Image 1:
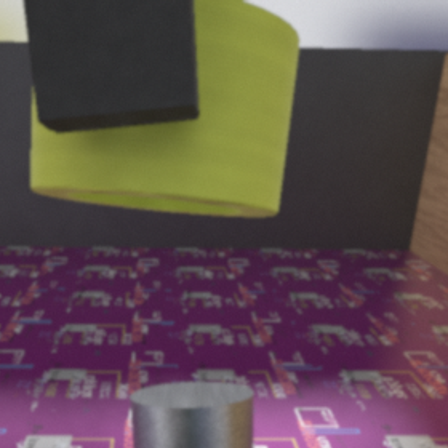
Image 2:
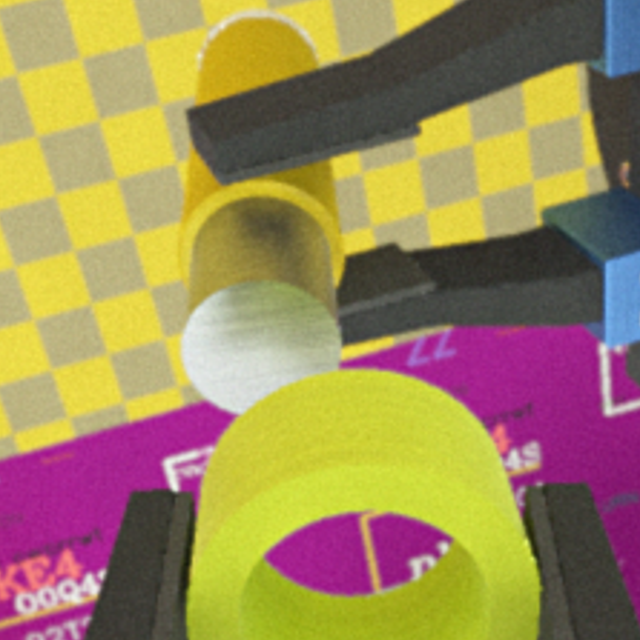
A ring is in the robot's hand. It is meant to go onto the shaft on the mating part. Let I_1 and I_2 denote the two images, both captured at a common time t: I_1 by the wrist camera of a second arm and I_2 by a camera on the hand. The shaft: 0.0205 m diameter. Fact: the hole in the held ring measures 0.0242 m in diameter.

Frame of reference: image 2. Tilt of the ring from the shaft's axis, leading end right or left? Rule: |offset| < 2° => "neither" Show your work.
Leading end at (354, 506)
20 mm back along its center line: (364, 615)
If it were straight, that would be at (368, 636)
The difference has a component of 3.2 px left
At about 10.42 px/mm, that's 3.2 / 10.42 = 0.3 mm
Its rear end leans asin(0.3 / 20) = 1° that way, so its leading end points right
So: neither

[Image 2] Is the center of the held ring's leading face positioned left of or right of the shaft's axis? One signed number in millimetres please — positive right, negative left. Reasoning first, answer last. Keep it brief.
Leading end at (354, 506), shaft at (262, 350)
Gap along the axis ≈ 28.9 mm
Pushed straight on, it lands at (338, 368)
Its miss has a component of 75.4 px right
Scale that way ≈ 7.73 px/mm
Offset = 75.4 / 7.73 = 9.8 mm
So: 9.8

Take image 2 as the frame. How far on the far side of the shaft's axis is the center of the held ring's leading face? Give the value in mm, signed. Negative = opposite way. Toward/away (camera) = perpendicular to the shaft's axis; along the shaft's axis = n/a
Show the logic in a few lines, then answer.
Image 2: leading end at (354, 506), shaft at (262, 350)
Image 1: leading end at (155, 203), shaft at (191, 393)
Let g be the gap along the axis, d the offset away from image 2's camera, and s the offset to the right in image 2
s ≈ 9.8 mm
In image 2 it looks 17.3 mm out along the axis: 0.52 g + 0.85 d - 0.05 s = 17.3
In image 1 it looks 26.3 mm out along the axis: 0.98 g + 0.02 d - 0.2 s = 26.3
Solving: g = 28.8 mm, d = 3.3 mm
So: 3.3

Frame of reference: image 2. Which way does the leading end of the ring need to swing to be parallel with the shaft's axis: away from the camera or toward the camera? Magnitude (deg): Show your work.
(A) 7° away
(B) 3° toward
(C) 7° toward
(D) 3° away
If it were straight, the ring would be seen about 39° from end-on
It's seen about 32° from end-on
Its rear end leans 39 - 32 = 7° toward the camera, so its leading end points away from the camera
So: C
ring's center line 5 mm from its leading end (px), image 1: (158, 164)
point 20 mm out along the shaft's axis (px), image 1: (187, 267)
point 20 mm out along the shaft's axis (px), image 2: (263, 441)
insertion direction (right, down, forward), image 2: [-0.05, -0.55, 0.84]
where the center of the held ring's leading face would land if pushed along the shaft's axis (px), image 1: (164, 407)

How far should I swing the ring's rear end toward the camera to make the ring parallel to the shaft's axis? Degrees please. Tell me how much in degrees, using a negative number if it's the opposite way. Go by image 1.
0
